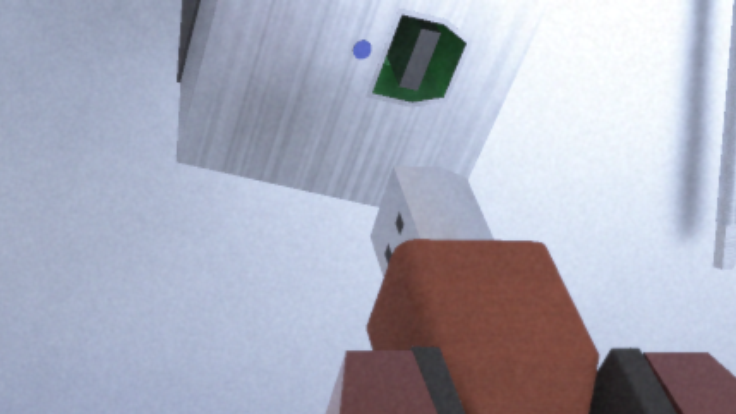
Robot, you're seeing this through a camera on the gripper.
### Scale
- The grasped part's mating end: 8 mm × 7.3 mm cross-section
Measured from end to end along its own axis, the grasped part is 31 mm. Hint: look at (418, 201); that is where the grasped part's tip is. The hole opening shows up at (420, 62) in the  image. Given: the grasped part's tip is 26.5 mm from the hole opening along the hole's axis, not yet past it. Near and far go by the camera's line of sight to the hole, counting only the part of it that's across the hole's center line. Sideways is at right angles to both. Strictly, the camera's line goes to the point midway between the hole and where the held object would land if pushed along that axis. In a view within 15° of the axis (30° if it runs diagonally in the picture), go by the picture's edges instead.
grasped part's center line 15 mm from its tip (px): (460, 310)
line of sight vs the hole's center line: 21°
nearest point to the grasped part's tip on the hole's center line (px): (467, 158)
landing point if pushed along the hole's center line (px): (381, 100)
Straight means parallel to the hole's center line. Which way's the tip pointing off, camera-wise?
Toward the camera.
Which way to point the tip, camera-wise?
Away from the camera.
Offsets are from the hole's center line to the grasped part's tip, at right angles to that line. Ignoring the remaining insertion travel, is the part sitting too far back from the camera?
Yes.
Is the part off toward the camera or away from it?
away
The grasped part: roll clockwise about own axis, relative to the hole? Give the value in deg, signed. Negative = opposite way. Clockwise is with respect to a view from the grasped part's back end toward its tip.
-8
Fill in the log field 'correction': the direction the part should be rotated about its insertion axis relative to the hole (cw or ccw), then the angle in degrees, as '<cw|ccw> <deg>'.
cw 8
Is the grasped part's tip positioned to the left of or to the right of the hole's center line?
left
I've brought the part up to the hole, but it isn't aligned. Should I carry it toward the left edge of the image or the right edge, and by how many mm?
The right edge, 5.3 mm
